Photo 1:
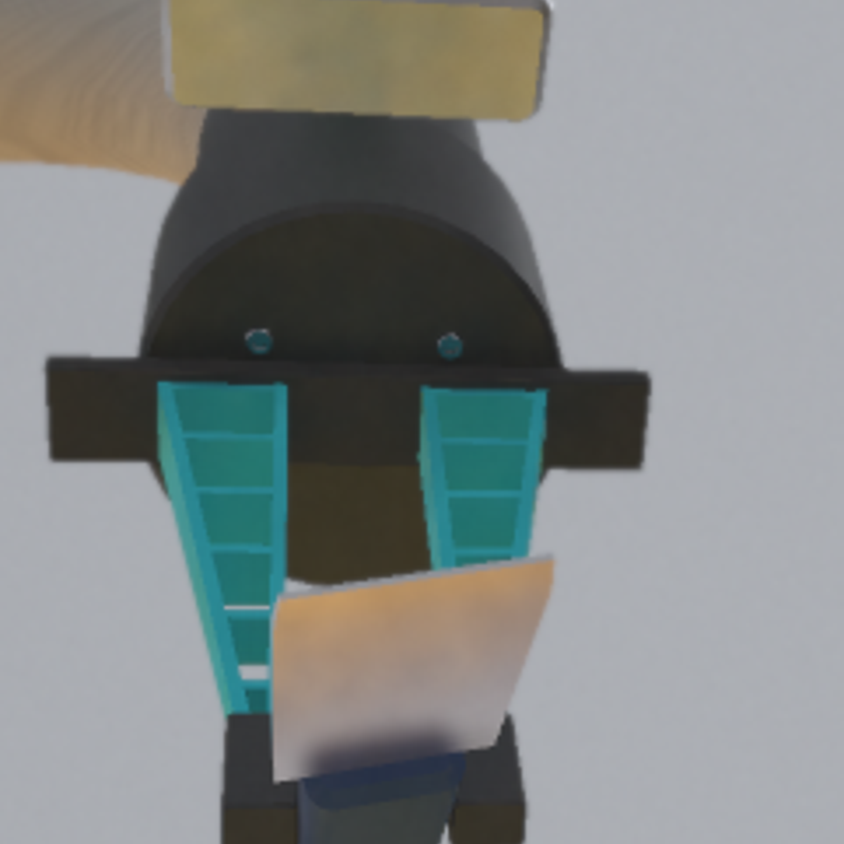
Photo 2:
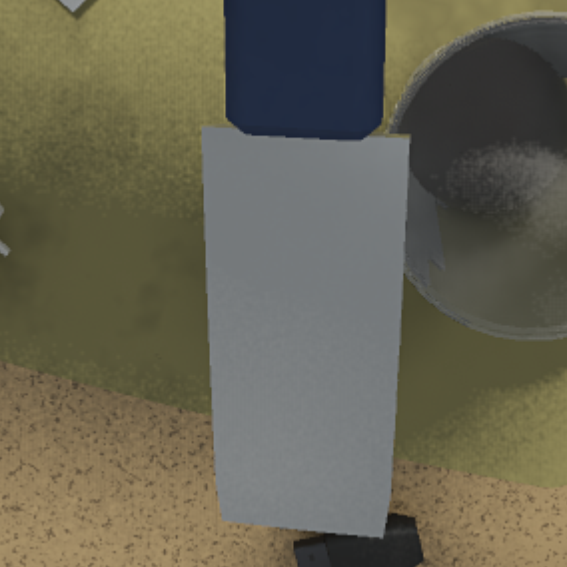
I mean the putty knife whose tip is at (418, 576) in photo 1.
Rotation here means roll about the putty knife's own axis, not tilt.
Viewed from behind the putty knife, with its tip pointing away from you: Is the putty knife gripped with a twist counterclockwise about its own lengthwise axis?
no

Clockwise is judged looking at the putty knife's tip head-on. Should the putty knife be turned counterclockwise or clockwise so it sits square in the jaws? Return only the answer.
clockwise

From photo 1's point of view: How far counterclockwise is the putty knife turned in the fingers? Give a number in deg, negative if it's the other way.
9

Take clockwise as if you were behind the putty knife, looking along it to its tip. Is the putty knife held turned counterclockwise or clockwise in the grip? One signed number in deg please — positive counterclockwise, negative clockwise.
-9
